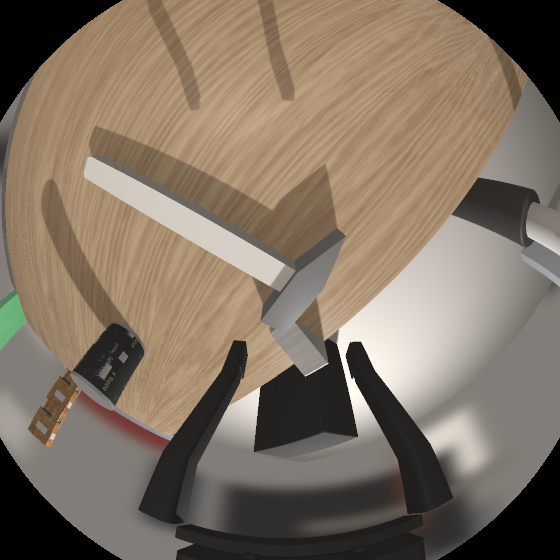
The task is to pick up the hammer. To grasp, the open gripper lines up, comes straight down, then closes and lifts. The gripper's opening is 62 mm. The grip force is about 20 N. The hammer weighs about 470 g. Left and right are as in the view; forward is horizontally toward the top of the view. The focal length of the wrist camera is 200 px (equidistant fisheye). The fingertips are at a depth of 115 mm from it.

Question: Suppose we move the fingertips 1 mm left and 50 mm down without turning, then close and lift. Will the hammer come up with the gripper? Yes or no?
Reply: No

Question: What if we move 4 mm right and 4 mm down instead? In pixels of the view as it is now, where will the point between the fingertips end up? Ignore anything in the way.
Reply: [304, 344]

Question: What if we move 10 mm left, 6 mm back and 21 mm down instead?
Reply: [282, 333]
